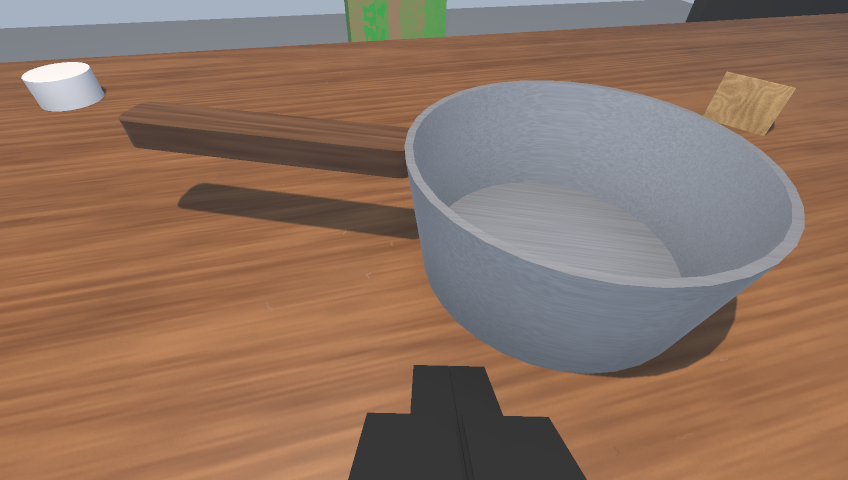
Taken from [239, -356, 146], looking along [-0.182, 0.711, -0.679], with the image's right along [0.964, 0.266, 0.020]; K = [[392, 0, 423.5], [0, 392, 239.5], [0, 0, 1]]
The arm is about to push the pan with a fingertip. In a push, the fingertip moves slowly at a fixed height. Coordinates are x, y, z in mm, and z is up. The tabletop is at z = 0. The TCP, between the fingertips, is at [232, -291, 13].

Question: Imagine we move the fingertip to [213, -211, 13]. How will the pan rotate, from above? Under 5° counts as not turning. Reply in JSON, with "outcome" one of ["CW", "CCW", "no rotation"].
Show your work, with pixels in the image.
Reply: The push goes from [447, 394] to [445, 236].
In the image, it goes mostly up.
The center of mass is at [542, 219]. Projected to the push's height, it's at [537, 236].
The push's line passes left of the center of mass.
Pushing up, left of the center of mass, turns it clockwise.
Answer: {"outcome": "CW"}
